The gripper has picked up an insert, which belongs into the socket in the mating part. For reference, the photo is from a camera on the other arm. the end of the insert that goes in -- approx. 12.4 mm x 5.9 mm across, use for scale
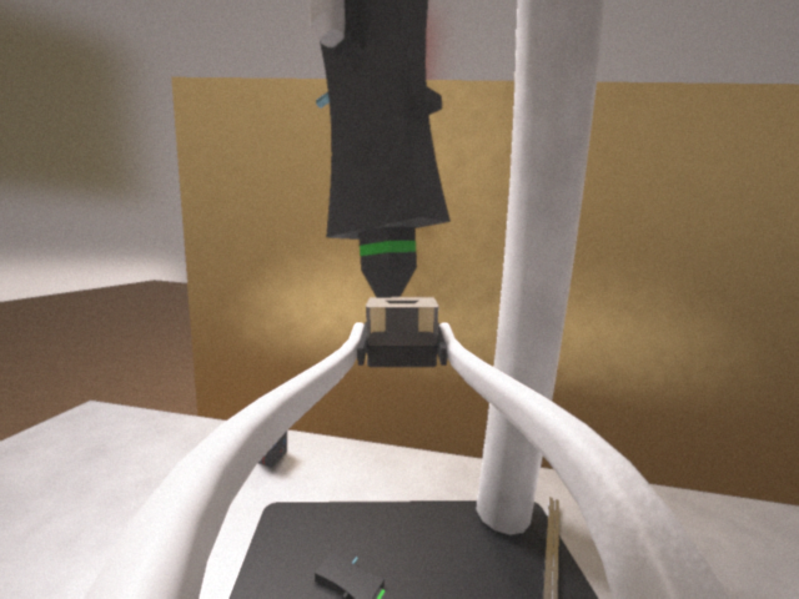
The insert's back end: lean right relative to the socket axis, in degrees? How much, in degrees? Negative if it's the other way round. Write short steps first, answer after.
Tip at [386, 297]
50 mm back along its center line: [371, 41]
If it were straight, that would be at [384, 18]
The difference has a component of 15.0 px left
At about 5.39 px/mm, that's 15.0 / 5.39 = 2.8 mm
Its back end leans asin(2.8 / 50) = 3° that way, so its tip points right
=> -3
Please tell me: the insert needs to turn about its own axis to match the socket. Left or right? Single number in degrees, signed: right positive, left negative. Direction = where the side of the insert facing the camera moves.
43
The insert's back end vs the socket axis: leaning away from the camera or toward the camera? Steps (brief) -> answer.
If it were straight, the insert would be seen about 80° from end-on
It's seen about 87° from end-on
Its back end leans 87 - 80 = 7° away from the camera, so its tip points toward the camera
=> Away
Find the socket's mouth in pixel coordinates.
[402, 301]
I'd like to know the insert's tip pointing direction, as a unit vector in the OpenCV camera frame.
[0.06, 0.99, 0.10]
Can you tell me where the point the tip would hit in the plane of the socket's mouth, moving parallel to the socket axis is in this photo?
[387, 354]
